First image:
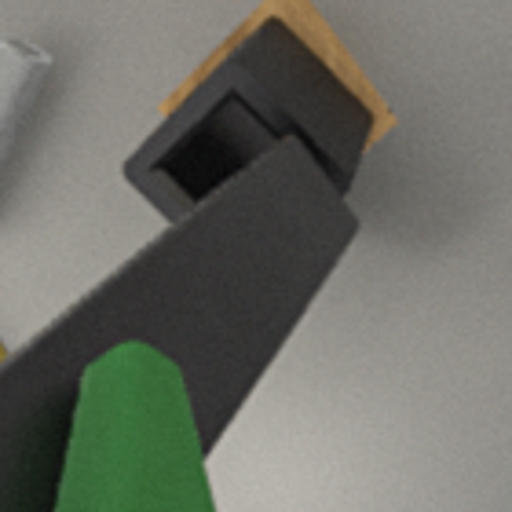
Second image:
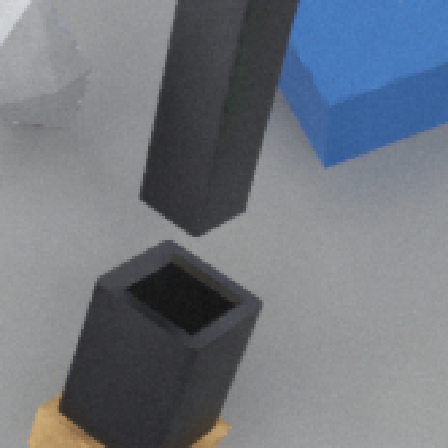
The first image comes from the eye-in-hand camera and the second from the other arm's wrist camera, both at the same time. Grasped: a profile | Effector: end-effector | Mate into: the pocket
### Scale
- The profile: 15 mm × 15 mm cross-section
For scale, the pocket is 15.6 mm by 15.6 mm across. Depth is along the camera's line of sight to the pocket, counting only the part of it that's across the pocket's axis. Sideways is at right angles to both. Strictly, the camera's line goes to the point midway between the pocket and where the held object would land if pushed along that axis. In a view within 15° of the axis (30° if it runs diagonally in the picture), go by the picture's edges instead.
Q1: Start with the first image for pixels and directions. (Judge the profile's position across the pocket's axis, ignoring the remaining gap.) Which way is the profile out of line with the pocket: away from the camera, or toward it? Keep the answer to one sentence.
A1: It is out of line toward the camera.
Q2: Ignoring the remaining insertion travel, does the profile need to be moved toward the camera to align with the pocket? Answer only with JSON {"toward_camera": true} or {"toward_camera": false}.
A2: {"toward_camera": false}
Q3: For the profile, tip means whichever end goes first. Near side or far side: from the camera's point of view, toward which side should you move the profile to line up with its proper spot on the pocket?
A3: Far side
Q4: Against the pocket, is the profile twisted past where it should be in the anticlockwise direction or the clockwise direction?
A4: clockwise
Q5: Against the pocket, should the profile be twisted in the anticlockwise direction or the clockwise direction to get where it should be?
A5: anticlockwise
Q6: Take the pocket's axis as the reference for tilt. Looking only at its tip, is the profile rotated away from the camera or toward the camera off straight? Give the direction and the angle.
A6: Away from the camera, 4°
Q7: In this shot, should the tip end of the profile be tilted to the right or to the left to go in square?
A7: It should be tilted to the left.
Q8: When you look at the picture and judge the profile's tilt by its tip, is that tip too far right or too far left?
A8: The tip is too far right.
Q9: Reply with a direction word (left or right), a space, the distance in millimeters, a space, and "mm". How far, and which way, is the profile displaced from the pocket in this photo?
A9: right 8 mm
